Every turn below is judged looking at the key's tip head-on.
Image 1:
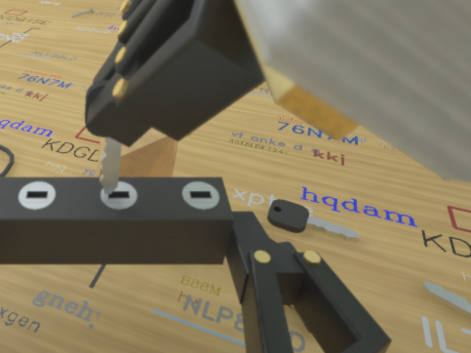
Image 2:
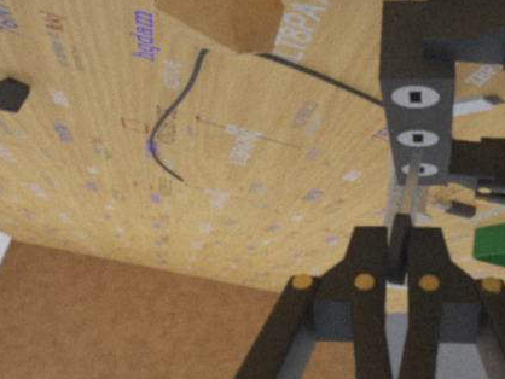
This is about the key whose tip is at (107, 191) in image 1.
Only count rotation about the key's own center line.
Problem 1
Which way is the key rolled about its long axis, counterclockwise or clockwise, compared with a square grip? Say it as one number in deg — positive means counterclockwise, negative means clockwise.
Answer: -7
